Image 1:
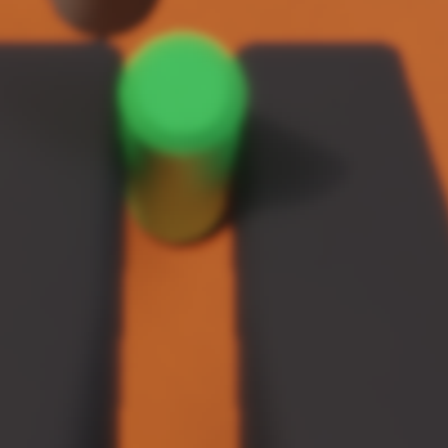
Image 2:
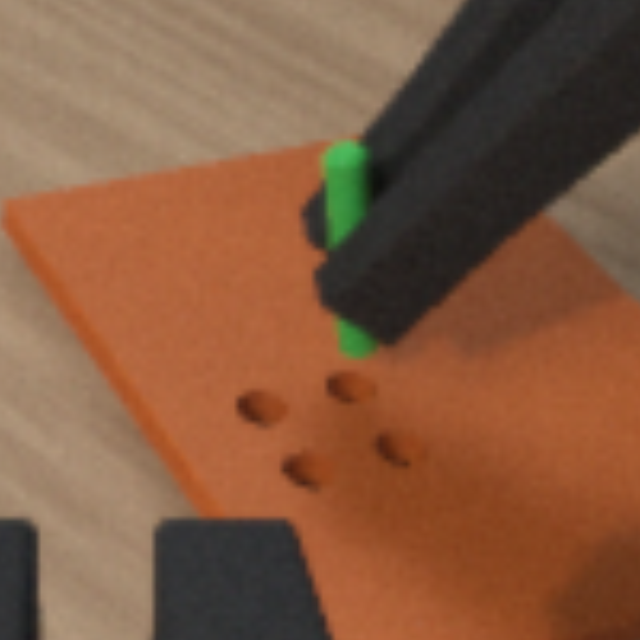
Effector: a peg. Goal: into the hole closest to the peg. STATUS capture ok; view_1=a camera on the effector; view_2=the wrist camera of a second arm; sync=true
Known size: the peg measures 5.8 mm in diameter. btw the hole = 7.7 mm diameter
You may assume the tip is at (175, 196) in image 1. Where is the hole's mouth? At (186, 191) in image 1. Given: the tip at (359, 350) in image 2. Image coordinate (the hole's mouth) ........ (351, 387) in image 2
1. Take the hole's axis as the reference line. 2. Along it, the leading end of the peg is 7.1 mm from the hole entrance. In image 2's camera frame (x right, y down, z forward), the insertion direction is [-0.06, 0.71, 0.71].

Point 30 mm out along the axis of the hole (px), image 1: (188, 223)
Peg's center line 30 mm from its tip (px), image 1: (182, 99)
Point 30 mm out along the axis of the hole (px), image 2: (385, 208)
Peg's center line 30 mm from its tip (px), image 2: (345, 165)
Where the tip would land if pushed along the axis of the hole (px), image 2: (351, 390)
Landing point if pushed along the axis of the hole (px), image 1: (176, 190)
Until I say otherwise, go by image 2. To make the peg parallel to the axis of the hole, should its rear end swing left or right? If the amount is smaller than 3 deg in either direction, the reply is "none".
Right
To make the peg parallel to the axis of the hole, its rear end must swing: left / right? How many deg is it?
Right, 11.9 deg
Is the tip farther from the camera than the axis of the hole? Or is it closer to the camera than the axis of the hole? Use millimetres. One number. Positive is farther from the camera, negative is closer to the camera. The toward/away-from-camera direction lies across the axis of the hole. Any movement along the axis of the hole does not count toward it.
-1
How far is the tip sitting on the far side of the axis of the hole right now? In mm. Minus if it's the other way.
-1
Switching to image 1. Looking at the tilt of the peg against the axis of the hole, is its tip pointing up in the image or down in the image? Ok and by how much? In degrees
Down, 12.1 deg
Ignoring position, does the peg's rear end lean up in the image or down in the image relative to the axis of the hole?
Up
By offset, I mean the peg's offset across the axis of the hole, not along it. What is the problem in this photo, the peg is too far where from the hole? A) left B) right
A
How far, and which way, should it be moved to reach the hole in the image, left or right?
1 mm right
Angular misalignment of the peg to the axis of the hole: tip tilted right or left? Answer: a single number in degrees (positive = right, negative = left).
-0.7
